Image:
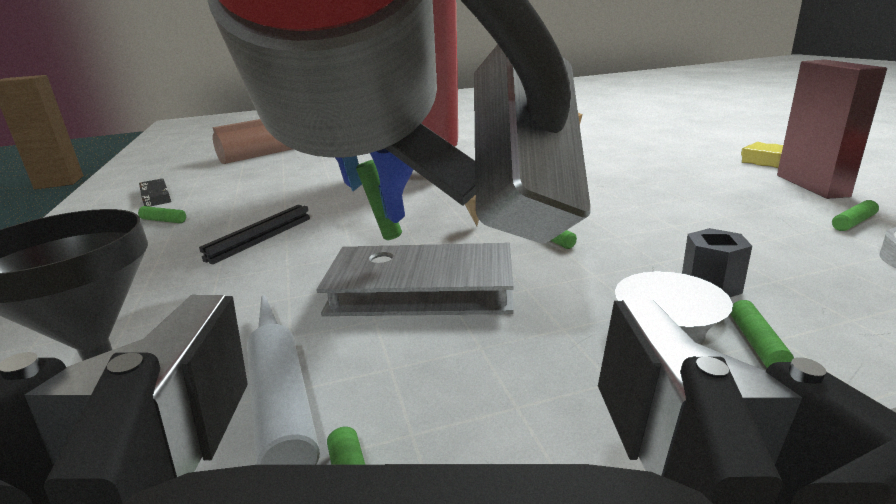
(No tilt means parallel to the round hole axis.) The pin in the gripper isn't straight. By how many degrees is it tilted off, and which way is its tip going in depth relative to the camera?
11°, tip toward the camera
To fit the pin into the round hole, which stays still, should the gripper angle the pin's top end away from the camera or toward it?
Angle the top end 11 degrees toward the camera.
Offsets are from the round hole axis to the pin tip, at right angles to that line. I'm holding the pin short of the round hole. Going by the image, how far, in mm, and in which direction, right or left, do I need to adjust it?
7.6 mm, left
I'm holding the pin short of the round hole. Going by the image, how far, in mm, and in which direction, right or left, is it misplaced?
7.6 mm, right
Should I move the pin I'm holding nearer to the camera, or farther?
I should move it farther.
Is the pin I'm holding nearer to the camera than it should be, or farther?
It's nearer than it should be.
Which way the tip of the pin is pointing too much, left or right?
It points too much to the right.
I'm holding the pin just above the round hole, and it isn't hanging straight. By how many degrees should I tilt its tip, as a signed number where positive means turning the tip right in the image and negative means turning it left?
-14°
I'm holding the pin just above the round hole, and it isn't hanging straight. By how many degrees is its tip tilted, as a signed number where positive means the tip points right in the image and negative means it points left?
14°
